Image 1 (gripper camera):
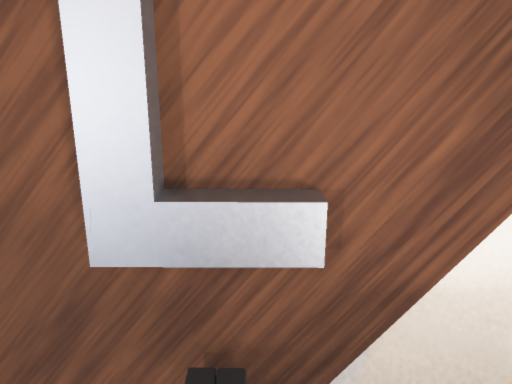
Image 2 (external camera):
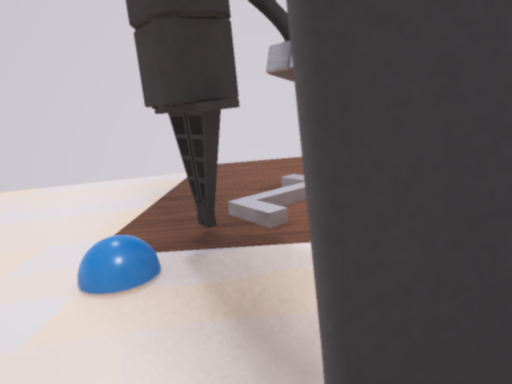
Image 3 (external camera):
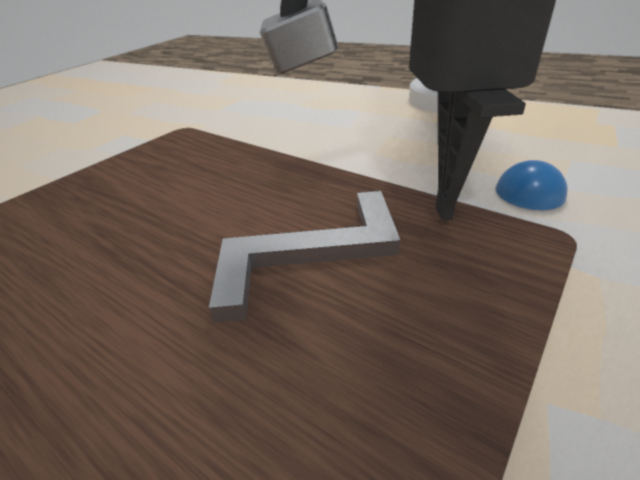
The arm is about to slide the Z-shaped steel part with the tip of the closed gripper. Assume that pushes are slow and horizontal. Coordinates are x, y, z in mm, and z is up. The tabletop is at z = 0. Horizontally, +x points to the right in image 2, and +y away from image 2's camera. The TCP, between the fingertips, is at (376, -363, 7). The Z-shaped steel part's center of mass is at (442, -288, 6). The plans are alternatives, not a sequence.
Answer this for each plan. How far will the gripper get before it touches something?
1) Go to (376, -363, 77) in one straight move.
All the way
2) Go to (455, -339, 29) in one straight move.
All the way
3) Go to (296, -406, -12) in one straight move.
About 34 mm
